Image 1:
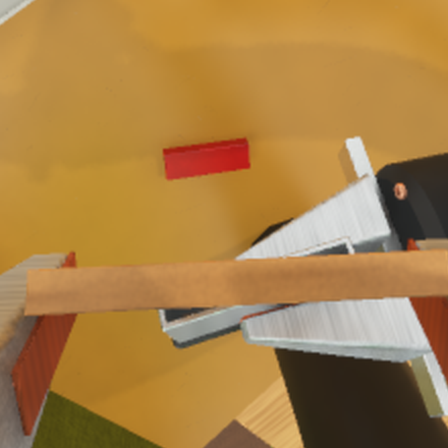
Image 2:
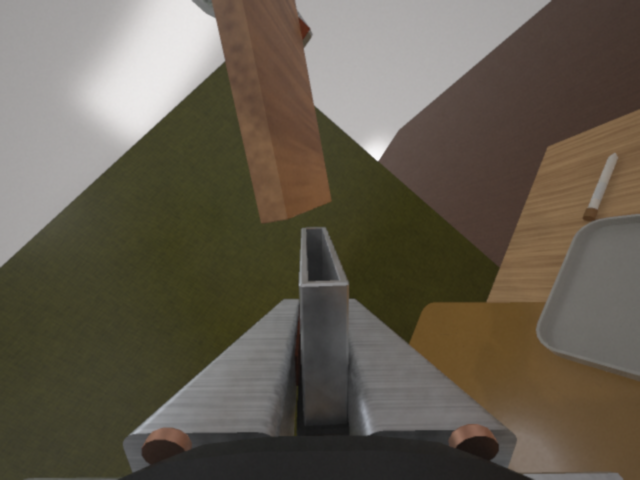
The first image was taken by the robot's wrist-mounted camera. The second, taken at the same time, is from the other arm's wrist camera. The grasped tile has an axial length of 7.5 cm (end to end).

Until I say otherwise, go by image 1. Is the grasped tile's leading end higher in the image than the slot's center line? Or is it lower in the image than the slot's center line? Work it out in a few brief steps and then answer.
Leading end at [256, 284], slot at [258, 281]
Gap along the axis ≈ 10.1 mm
Pushed straight in, it lands at [256, 292]
Its miss has a component of 10.7 px down in the image
Scale that way ≈ 3.91 px/mm
Offset = 10.7 / 3.91 = 2.7 mm
Final answer: lower

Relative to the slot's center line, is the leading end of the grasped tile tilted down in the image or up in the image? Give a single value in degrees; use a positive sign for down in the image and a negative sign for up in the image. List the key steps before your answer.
Leading end at [256, 284]
50 mm back along its center line: [246, 283]
If it were straight, that would be at [253, 226]
The difference has a component of 55.8 px down in the image
At about 6.1 px/mm, that's 55.8 / 6.1 = 9.1 mm
Its back end leans asin(9.1 / 50) = 10° that way, so its leading end points up in the image
Final answer: -10

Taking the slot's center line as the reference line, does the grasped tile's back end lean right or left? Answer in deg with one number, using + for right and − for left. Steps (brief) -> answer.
Leading end at [256, 284]
50 mm back along its center line: [246, 283]
If it were straight, that would be at [253, 226]
The difference has a component of 7.3 px left
At about 6.08 px/mm, that's 7.3 / 6.08 = 1.2 mm
Its back end leans asin(1.2 / 50) = 1° that way, so its leading end points right
Final answer: -1

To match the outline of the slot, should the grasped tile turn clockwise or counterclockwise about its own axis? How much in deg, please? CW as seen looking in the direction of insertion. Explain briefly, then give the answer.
Across its leading end, its midline runs from [255, 273] to [256, 295]
Matched to the slot, that would run from [253, 273] to [259, 295]
So it's rolled about 15° clockwise
Final answer: counterclockwise, 15°
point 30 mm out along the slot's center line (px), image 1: [258, 253]
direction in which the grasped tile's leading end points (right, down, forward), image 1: [0.04, 0.30, 0.95]
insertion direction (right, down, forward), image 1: [0.01, 0.47, 0.88]
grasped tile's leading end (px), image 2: [307, 209]
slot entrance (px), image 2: [317, 245]
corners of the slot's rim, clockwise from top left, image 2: [306, 228], [321, 227], [339, 279], [308, 281]
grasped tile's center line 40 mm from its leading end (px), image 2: [277, 53]
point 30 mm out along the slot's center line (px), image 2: [315, 131]
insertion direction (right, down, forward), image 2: [0.01, 0.98, 0.22]
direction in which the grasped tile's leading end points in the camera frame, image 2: [0.19, 0.97, 0.15]
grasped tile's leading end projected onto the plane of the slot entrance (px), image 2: [308, 244]
